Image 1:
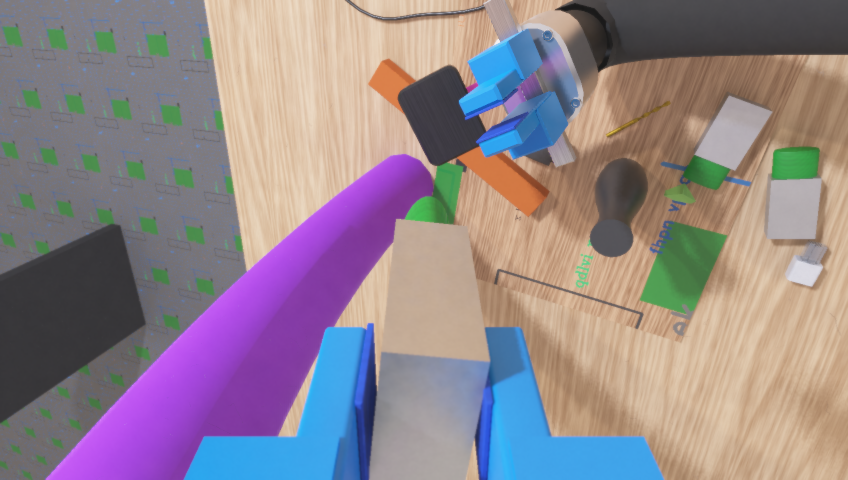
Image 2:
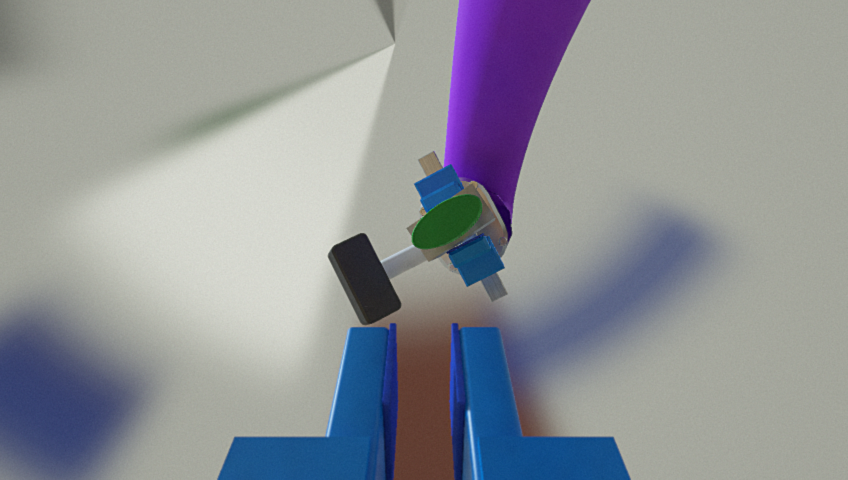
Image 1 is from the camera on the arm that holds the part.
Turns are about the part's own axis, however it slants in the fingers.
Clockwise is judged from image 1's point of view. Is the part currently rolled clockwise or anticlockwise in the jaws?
Clockwise

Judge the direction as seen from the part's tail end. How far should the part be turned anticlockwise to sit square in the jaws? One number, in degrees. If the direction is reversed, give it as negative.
7

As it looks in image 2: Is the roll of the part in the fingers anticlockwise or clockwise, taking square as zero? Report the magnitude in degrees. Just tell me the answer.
Anticlockwise, 7°

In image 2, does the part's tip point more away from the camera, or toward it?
Toward

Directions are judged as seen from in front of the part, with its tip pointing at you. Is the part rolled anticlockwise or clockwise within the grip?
Anticlockwise
